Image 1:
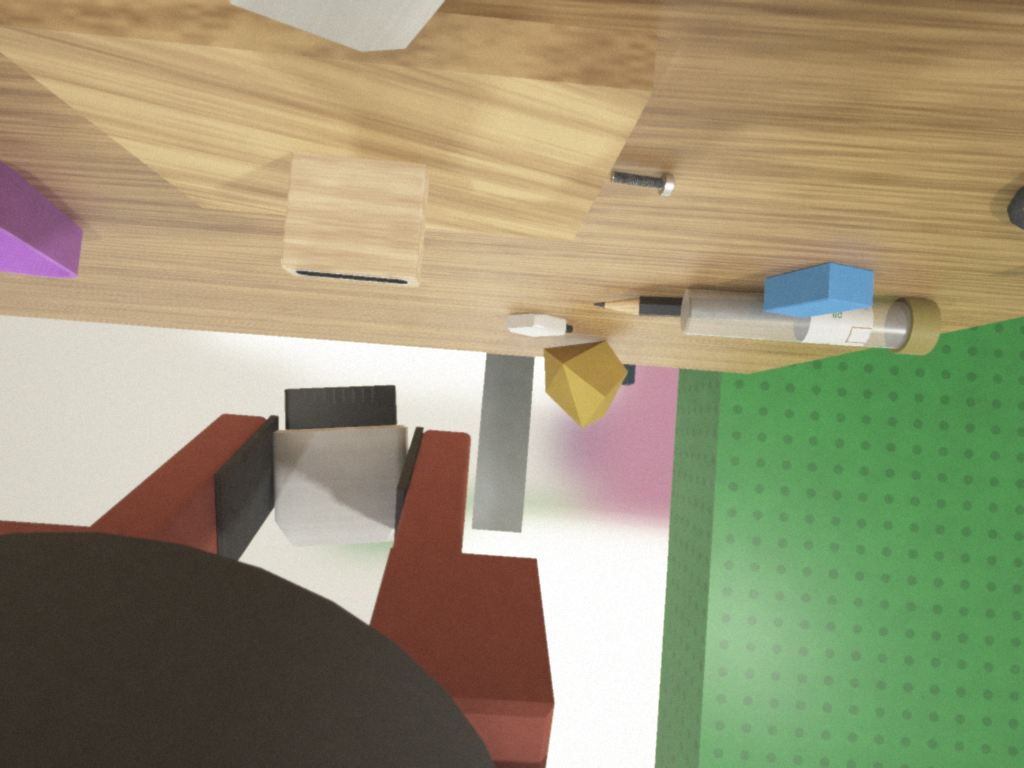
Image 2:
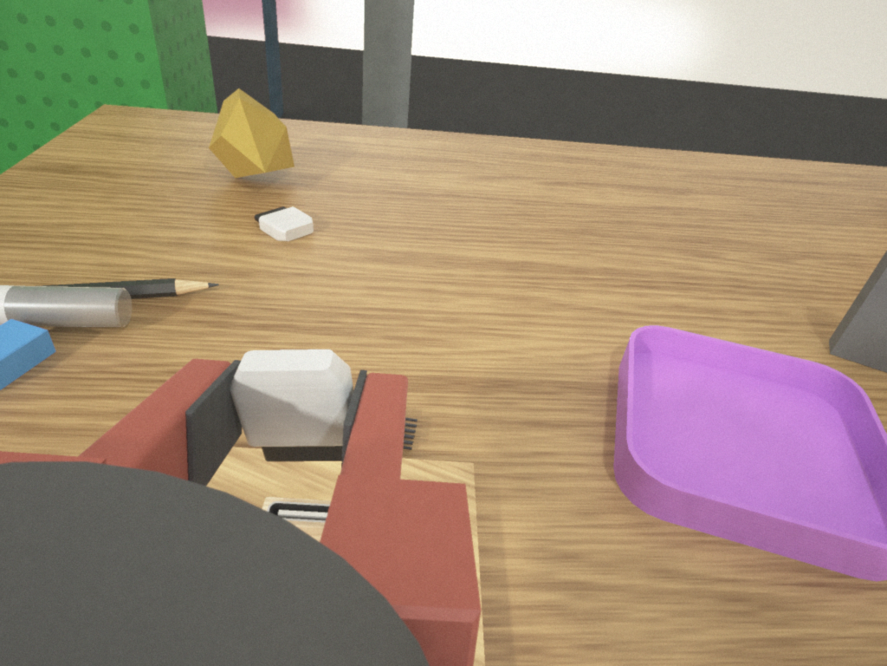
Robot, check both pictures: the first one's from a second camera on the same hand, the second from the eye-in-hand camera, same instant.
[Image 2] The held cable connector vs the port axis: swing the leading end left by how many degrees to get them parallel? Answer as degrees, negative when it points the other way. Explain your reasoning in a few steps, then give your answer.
Leading end at (309, 455)
30 mm back along its center line: (290, 378)
If it were straight, that would be at (304, 379)
The difference has a component of 13.9 px left
At about 3.95 px/mm, that's 13.9 / 3.95 = 3.5 mm
Its tail end leans asin(3.5 / 30) = 7° that way, so its leading end points right
Answer: 7

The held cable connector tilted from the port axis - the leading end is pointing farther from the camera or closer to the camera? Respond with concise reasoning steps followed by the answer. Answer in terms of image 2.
Leading end at (309, 455)
30 mm back along its center line: (290, 378)
If it were straight, that would be at (304, 379)
The difference has a component of 2.7 px farther from the camera
At about 2.56 px/mm, that's 2.7 / 2.56 = 1.1 mm
Its tail end leans asin(1.1 / 30) = 2° that way, so its leading end points closer to the camera
Answer: Closer

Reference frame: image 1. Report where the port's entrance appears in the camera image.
(352, 277)

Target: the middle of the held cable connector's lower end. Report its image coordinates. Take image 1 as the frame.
(340, 387)

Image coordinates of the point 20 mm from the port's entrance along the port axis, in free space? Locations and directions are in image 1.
(344, 360)

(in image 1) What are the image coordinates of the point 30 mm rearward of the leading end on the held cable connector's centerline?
(344, 514)

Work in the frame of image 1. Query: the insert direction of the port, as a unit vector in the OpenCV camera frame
[0.08, -0.99, 0.06]

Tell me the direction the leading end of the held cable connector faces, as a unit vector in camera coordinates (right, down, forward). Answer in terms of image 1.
[-0.04, -1.00, 0.05]

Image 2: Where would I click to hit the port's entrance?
(311, 512)

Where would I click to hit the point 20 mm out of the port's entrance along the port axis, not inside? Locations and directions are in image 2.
(308, 471)

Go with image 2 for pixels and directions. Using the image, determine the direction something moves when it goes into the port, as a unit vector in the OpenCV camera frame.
[-0.10, 0.80, 0.60]

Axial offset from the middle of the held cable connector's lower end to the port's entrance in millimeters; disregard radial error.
26.4 mm

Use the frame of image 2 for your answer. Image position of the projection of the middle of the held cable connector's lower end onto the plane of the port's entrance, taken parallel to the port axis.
(313, 510)

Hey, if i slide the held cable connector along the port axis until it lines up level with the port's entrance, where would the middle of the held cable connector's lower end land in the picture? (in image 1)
(351, 277)
